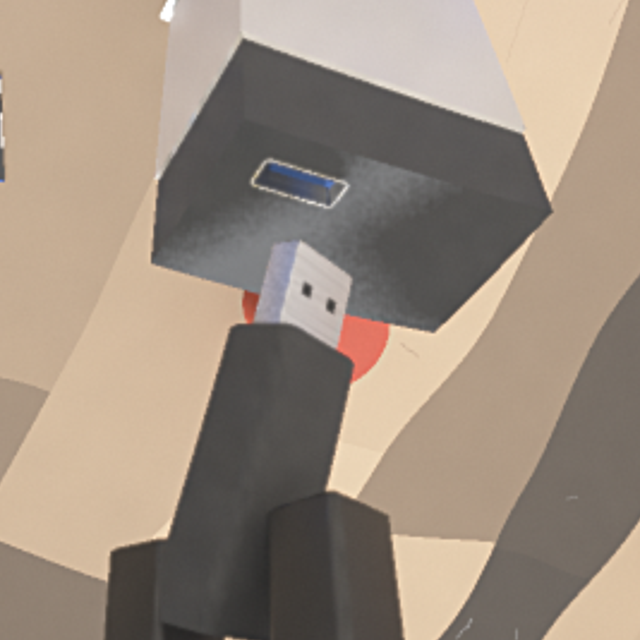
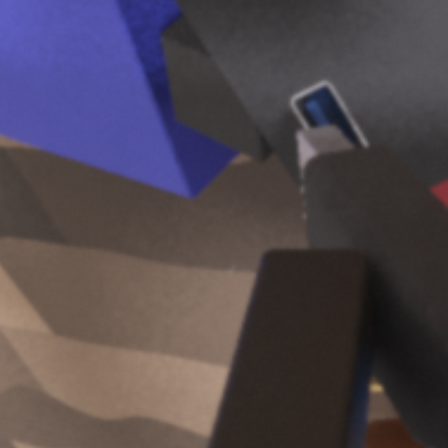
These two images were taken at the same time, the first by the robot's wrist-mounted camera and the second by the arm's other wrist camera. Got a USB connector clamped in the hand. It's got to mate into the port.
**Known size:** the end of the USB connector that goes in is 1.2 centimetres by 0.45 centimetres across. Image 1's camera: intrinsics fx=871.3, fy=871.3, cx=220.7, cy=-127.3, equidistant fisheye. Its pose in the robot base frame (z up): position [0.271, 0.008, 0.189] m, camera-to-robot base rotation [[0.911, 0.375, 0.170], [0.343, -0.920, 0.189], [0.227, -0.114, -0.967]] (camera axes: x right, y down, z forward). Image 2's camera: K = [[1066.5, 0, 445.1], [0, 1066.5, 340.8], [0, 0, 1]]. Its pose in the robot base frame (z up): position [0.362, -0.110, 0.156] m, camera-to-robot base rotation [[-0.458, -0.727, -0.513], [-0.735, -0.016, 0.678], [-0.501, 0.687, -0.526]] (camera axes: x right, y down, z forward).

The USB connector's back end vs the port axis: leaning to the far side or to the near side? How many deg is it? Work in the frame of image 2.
near side, 9°
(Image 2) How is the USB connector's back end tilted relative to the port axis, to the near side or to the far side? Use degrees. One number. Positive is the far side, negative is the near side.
-9
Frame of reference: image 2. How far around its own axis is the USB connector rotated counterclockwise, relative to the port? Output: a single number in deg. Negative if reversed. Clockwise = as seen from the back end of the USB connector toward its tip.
-27
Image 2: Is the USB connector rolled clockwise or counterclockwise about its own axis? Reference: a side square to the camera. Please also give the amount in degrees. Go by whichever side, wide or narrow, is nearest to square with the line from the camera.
clockwise, 31°
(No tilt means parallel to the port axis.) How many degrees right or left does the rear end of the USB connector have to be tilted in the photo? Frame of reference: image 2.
20° left.
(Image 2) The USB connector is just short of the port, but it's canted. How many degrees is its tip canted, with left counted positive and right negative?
+20°
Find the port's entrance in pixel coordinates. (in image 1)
(299, 184)
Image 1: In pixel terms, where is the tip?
(314, 260)
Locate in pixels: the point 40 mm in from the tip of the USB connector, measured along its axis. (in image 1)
(237, 556)
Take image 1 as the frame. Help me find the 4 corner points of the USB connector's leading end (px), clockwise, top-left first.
(273, 242), (301, 238), (353, 276), (326, 279)
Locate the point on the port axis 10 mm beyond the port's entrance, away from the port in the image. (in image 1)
(304, 236)
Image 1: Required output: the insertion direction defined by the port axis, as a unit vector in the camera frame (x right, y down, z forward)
[0.01, -0.43, 0.90]
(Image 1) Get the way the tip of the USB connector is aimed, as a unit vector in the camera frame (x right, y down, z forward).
[0.25, -0.65, 0.72]
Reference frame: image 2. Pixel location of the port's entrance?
(335, 133)
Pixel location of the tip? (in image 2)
(319, 176)
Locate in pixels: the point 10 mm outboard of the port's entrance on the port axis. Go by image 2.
(328, 168)
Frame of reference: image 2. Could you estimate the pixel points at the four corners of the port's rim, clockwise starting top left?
(291, 100), (327, 82), (377, 165), (342, 181)
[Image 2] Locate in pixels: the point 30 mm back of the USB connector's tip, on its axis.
(408, 289)
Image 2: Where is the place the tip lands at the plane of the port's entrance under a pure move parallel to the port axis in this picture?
(329, 127)
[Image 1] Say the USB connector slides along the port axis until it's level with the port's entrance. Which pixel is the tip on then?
(307, 185)
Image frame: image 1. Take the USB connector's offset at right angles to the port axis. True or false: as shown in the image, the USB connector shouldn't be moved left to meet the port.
False
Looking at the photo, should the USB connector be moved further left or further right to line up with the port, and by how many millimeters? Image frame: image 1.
Further left, 1 mm
